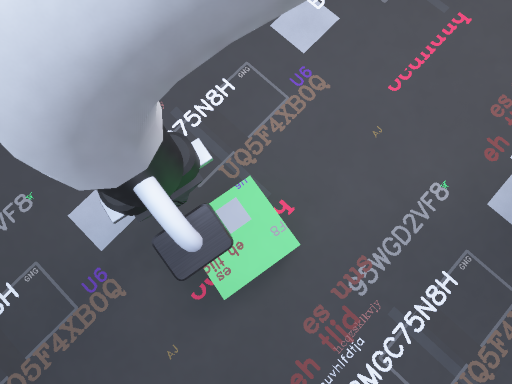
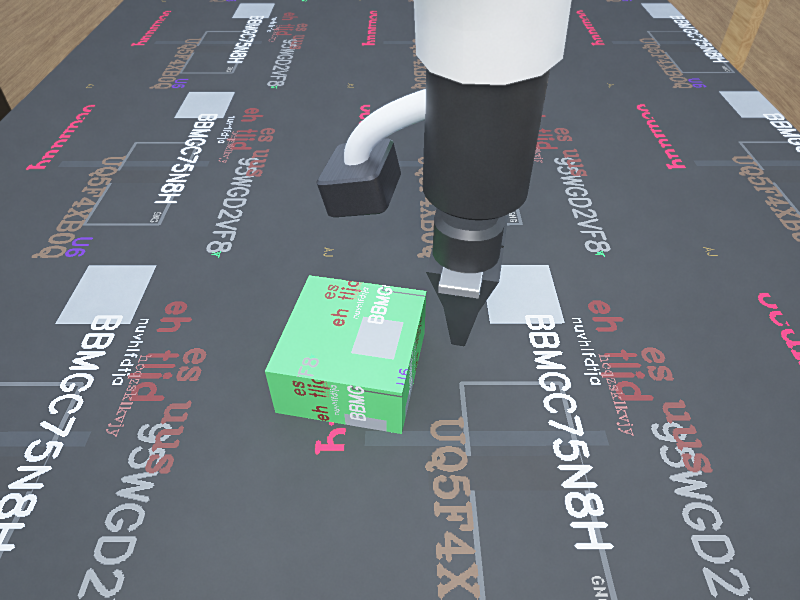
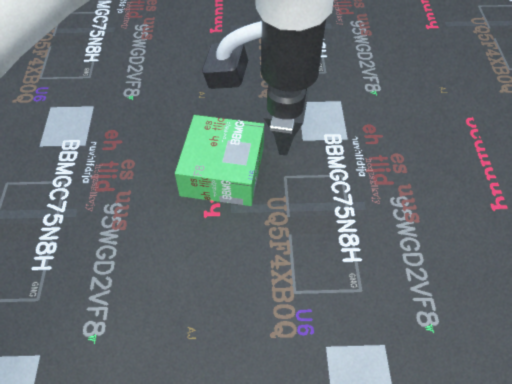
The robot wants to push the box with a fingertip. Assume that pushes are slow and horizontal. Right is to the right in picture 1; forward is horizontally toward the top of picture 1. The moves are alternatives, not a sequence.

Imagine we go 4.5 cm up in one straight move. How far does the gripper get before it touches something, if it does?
All the way

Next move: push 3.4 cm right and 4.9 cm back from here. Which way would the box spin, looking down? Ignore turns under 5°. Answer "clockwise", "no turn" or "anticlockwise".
anticlockwise

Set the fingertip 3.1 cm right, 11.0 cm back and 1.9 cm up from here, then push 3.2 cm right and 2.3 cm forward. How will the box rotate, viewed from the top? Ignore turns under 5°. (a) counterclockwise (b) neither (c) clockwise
a

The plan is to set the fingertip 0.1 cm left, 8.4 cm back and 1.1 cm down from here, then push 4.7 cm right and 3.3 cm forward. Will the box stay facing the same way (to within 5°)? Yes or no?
Yes

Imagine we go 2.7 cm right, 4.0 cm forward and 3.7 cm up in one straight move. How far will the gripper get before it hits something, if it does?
All the way

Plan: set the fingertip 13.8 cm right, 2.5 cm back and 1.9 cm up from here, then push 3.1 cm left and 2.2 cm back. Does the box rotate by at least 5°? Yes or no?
Yes

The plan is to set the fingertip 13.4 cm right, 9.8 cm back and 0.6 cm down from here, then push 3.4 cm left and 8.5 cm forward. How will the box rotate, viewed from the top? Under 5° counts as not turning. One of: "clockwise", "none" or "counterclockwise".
counterclockwise

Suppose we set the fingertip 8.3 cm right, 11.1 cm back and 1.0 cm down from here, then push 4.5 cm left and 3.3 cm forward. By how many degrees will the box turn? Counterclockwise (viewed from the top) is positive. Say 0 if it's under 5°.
-27

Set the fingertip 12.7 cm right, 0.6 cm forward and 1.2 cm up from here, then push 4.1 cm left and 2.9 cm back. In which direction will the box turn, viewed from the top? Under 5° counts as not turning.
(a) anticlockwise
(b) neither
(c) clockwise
b

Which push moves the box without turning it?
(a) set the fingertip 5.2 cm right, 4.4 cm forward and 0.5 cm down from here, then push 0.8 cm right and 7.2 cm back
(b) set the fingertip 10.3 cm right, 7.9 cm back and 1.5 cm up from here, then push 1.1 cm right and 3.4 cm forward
(a)

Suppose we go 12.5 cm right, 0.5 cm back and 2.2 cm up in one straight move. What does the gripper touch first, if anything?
The box

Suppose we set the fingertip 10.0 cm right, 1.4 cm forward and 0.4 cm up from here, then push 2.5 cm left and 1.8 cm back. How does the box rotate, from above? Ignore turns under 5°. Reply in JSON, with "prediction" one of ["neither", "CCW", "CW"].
{"prediction": "CCW"}

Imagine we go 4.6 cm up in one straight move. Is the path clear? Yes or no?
Yes

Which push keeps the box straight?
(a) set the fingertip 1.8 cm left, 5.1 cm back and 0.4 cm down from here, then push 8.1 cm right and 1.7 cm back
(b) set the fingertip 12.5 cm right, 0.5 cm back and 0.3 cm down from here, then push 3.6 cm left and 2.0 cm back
(b)
